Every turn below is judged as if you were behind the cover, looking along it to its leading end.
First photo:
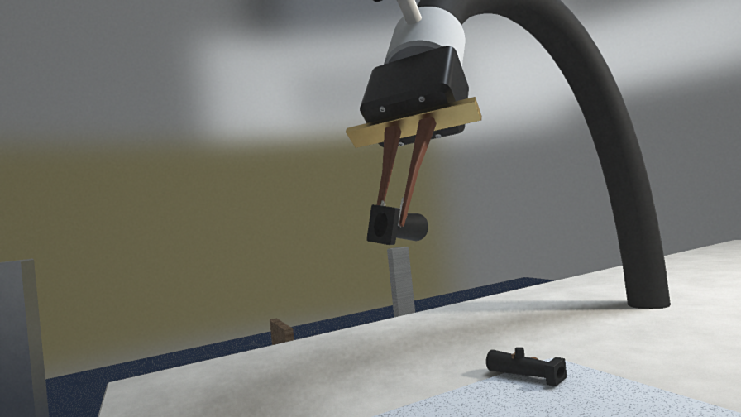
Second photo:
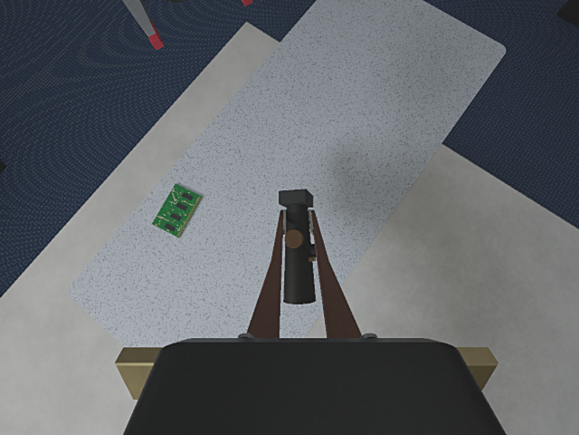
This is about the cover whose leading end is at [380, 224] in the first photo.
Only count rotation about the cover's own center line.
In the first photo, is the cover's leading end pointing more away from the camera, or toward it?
toward

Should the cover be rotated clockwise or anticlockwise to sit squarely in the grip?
clockwise
